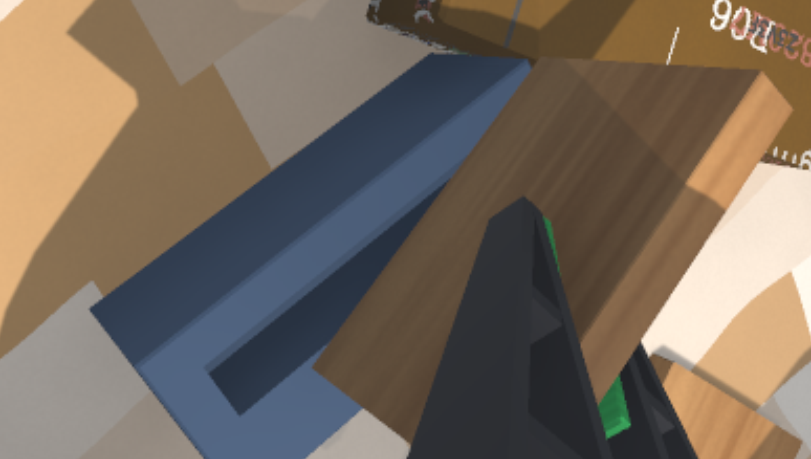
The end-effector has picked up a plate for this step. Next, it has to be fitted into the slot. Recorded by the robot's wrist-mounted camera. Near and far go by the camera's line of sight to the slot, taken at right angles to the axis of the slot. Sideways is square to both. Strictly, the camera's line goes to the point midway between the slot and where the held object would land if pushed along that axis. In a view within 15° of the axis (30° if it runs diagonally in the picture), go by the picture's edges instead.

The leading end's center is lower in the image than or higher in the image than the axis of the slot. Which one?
Higher

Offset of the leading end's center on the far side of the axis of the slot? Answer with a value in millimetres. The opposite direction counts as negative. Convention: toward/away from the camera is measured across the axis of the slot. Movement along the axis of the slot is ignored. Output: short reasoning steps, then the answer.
Leading end at [445, 219], slot at [383, 259]
Gap along the axis ≈ 3.4 mm
Pushed straight in, it lands at [433, 215]
Its miss has a component of 30.1 px further from the camera
Scale that way ≈ 6.42 px/mm
Offset = 30.1 / 6.42 = 4.7 mm
Answer: 4.7

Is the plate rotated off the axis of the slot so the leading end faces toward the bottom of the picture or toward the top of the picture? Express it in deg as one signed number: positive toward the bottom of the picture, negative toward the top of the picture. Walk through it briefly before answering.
Leading end at [445, 219]
30 mm back along its center line: [580, 266]
If it were straight, that would be at [580, 266]
The difference has a component of 0.0 px toward the bottom of the picture
At about 9.19 px/mm, that's 0.0 / 9.19 = 0.0 mm
Its back end leans asin(0.0 / 30) = 0° that way
Answer: 0

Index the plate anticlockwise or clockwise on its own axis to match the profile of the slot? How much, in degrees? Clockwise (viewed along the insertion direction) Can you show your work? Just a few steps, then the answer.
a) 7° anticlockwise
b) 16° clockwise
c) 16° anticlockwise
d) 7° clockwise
Across its leading end, its midline runs from [328, 380] to [554, 71]
Matched to the slot, that would run from [293, 344] to [580, 109]
So it's rolled about 16° anticlockwise
Answer: b

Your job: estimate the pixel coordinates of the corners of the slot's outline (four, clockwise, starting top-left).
[203, 367], [513, 117], [540, 166], [239, 416]

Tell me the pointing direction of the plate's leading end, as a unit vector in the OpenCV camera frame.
[-0.46, -0.09, 0.89]

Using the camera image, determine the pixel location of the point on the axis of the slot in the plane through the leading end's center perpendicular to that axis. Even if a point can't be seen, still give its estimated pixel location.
[395, 264]
